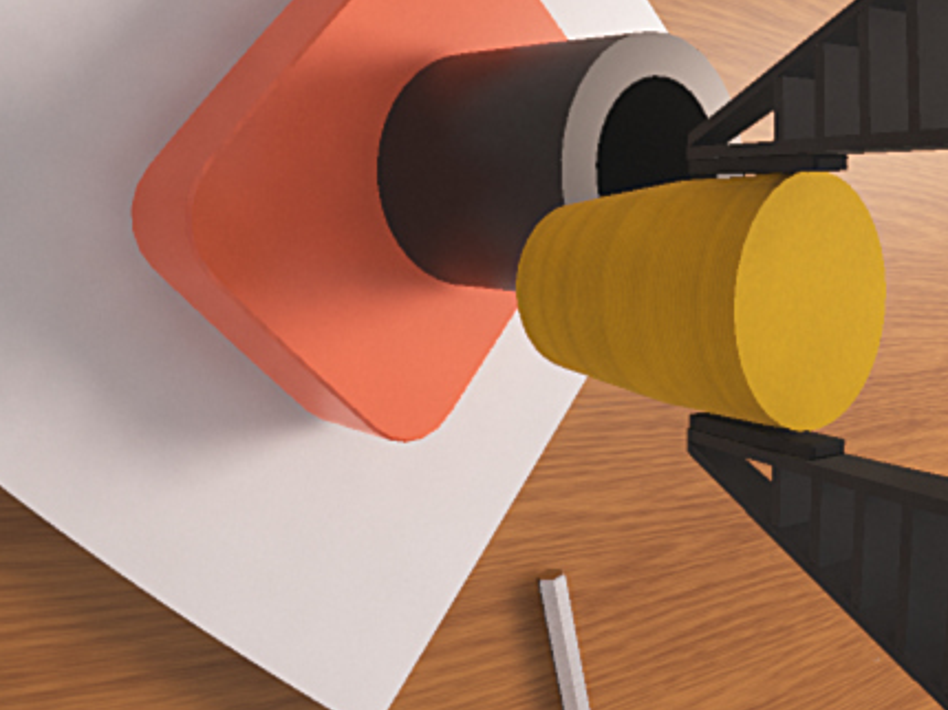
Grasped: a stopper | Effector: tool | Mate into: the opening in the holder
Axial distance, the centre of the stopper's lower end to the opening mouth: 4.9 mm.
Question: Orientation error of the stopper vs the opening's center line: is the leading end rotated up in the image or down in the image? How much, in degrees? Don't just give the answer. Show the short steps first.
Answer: Leading end at (580, 286)
30 mm back along its center line: (750, 297)
If it were straight, that would be at (757, 303)
The difference has a component of 6.3 px up in the image
At about 8.29 px/mm, that's 6.3 / 8.29 = 0.8 mm
Its back end leans asin(0.8 / 30) = 2° that way, so its leading end points down in the image
Answer: Down, 2°
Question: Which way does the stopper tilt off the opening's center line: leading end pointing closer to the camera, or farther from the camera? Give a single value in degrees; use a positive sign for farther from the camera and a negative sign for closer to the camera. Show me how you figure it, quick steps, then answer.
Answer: If it were straight, the stopper would be seen about 45° from end-on
It's seen about 43° from end-on
Its back end leans 45 - 43 = 2° closer to the camera, so its leading end points farther from the camera
Answer: 2
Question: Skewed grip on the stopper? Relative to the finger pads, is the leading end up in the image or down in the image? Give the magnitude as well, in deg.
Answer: 0°
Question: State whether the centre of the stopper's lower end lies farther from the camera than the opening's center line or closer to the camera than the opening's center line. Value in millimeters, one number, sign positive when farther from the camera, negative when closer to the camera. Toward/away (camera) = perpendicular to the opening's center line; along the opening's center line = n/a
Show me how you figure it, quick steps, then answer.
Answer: Leading end at (580, 286), opening at (660, 168)
Gap along the axis ≈ 4.9 mm
Pushed straight in, it lands at (556, 284)
Its miss has a component of 99.4 px closer to the camera
Scale that way ≈ 4.63 px/mm
Offset = 99.4 / 4.63 = 21.5 mm
Answer: -21.5
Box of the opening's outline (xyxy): [596, 75, 717, 262]
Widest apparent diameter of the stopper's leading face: 167 px
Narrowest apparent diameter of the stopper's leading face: 122 px
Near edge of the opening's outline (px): (595, 162)
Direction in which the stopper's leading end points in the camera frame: [-0.70, 0.00, 0.71]
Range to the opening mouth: 17.4 cm
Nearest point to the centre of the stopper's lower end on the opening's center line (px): (684, 168)
